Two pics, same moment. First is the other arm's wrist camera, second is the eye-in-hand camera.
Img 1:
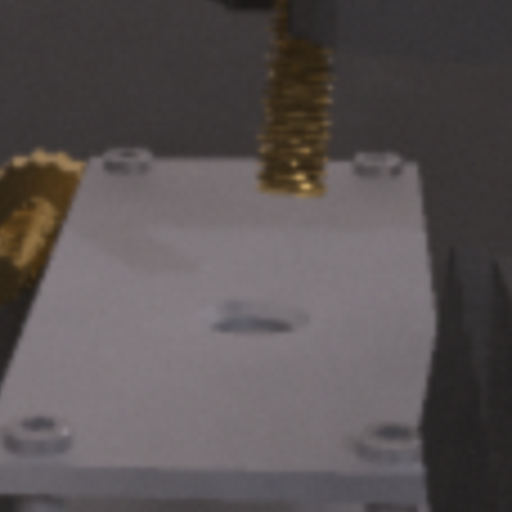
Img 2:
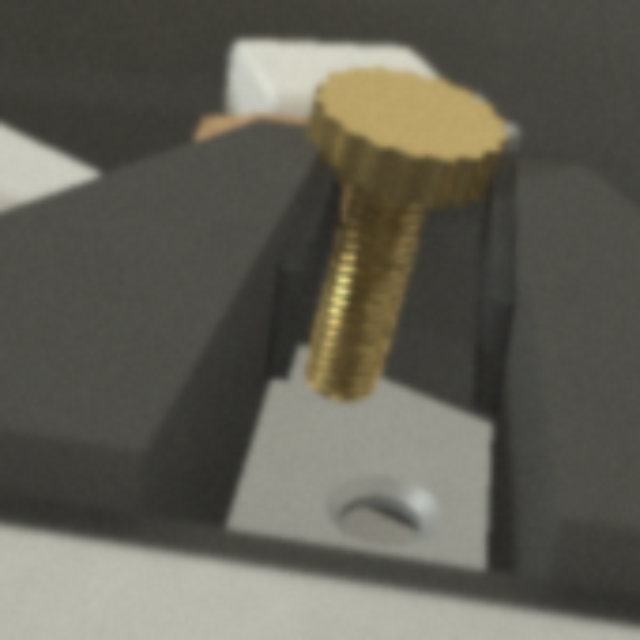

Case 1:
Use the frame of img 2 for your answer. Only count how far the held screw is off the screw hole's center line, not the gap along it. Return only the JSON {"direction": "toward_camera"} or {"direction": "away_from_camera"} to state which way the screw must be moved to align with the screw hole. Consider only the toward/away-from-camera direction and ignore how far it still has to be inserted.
{"direction": "away_from_camera"}
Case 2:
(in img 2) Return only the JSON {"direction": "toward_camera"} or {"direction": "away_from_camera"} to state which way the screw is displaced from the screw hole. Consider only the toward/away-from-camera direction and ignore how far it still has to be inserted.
{"direction": "toward_camera"}
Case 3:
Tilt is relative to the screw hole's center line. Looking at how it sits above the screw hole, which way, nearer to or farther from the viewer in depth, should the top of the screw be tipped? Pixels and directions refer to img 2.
Away from the viewer
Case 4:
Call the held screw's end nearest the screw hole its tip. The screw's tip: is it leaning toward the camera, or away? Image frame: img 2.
away
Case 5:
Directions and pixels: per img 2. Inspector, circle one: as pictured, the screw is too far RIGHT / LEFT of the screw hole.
Left
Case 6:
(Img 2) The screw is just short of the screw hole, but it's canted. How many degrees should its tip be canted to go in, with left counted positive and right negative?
-6°
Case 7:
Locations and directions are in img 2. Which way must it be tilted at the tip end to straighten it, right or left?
right
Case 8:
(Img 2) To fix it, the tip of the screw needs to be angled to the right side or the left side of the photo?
It needs to be angled to the right side.
